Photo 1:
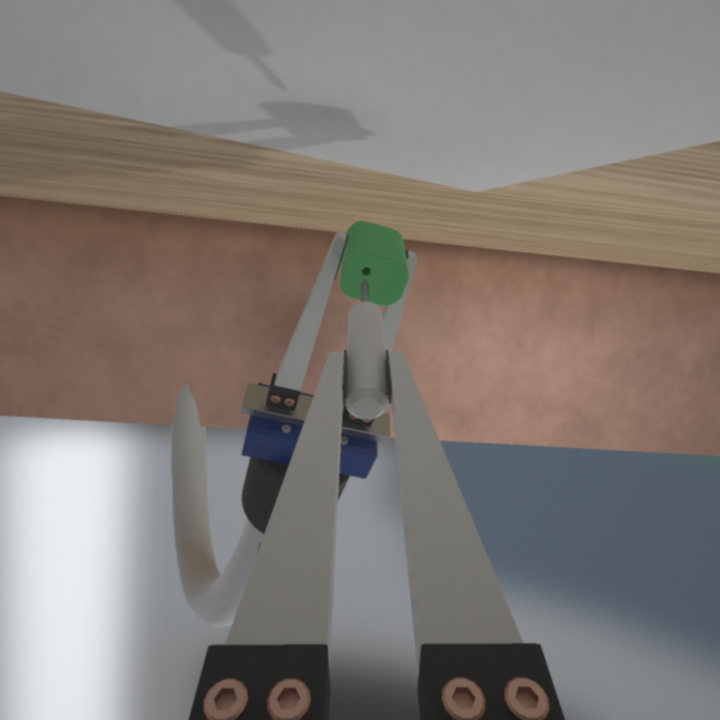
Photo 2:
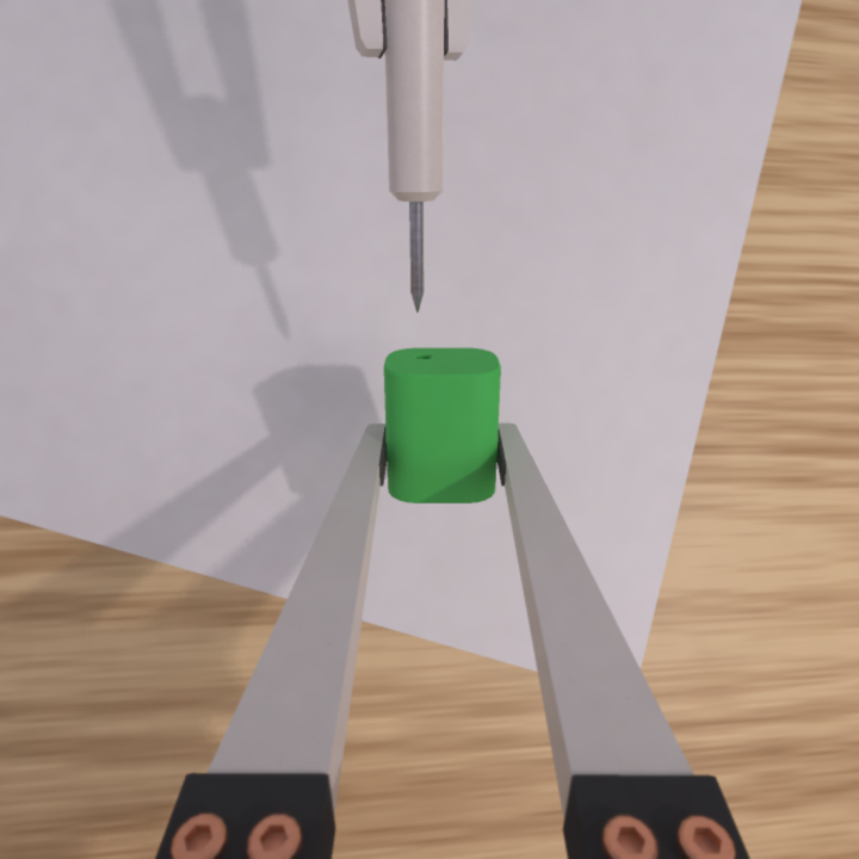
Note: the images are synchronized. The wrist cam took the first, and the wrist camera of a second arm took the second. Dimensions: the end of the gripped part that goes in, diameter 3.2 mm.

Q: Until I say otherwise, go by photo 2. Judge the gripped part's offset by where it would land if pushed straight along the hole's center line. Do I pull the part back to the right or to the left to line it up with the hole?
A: right

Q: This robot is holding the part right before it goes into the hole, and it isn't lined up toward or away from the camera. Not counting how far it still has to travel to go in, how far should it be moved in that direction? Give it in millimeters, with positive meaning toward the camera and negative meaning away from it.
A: +1.8 mm

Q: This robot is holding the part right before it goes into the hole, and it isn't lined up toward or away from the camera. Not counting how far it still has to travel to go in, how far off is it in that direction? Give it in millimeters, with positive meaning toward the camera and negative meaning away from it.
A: -1.8 mm

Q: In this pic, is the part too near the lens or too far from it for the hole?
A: Too far
